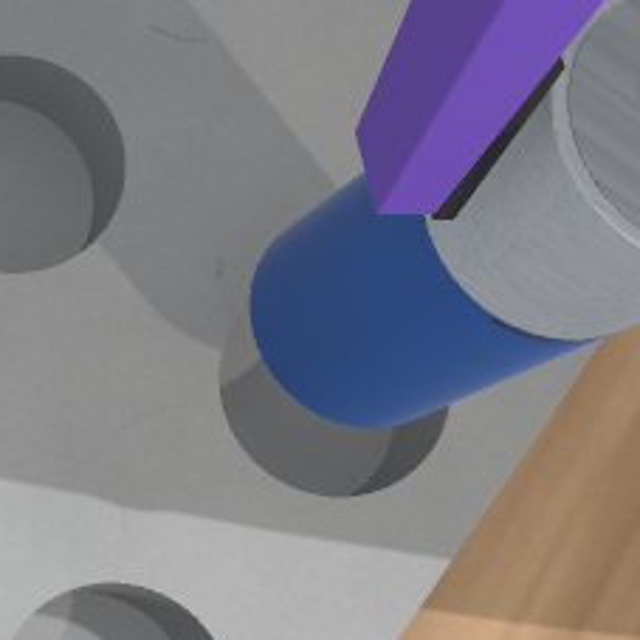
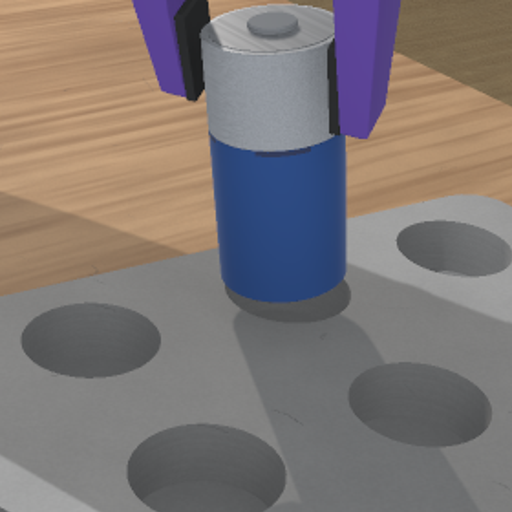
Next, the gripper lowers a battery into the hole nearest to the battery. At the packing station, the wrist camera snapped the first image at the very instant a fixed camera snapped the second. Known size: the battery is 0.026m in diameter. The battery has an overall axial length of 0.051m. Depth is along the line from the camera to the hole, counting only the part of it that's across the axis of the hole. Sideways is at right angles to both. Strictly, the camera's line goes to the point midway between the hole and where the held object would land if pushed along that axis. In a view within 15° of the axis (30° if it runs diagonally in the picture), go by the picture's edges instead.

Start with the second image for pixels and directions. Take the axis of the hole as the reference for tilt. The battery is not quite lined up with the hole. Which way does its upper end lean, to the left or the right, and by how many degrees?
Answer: To the left, 7°
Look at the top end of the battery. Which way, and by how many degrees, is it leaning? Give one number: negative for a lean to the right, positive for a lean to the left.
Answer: +7°
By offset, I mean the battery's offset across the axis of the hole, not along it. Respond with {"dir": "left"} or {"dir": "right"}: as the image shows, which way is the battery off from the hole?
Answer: {"dir": "left"}
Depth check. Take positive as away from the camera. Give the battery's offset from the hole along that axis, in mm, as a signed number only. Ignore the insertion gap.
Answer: -5.7
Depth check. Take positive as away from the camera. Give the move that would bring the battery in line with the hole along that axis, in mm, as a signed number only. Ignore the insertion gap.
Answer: +5.7
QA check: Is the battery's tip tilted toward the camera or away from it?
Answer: The tip is tilted 2° away from the camera.
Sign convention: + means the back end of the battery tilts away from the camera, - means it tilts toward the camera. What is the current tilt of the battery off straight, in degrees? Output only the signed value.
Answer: -2
